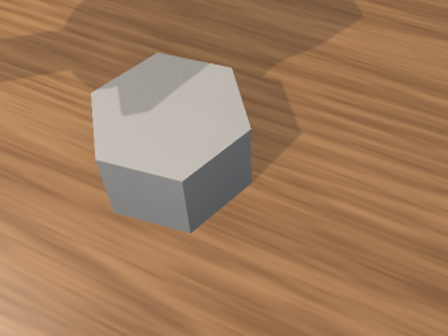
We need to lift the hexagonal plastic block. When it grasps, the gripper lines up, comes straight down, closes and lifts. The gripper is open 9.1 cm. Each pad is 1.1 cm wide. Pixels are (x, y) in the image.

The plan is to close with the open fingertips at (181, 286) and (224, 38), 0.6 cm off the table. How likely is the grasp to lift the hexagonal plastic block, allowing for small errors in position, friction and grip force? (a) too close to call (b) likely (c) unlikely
b
